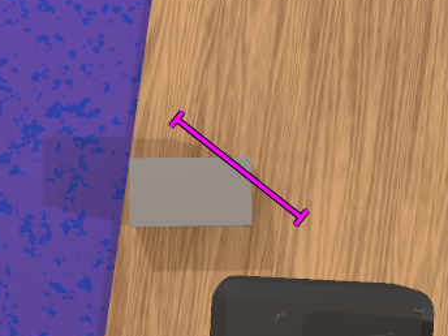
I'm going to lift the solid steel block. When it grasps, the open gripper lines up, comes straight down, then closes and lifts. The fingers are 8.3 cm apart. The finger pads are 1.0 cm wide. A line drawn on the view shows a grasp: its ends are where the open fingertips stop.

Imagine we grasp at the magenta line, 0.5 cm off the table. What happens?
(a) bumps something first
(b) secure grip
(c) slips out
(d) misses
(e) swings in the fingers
c
